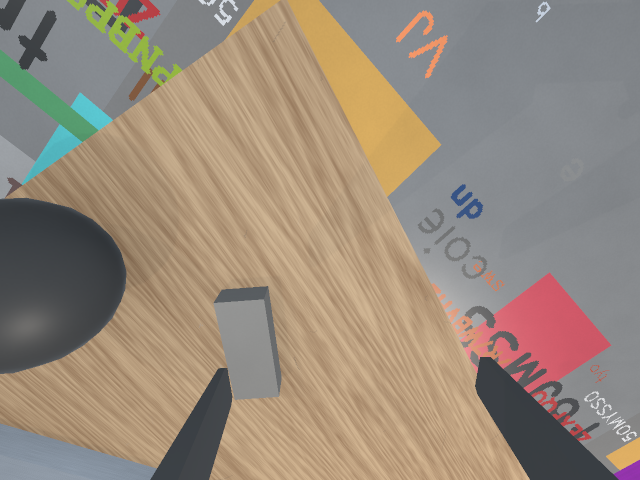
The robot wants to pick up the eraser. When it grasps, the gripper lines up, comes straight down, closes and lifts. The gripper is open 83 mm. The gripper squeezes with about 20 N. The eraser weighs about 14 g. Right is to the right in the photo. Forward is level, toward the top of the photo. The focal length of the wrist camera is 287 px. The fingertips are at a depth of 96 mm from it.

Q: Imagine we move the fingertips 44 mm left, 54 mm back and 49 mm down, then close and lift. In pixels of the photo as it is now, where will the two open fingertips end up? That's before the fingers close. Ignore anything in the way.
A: [185, 389] and [335, 382]

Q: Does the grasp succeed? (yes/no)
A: yes
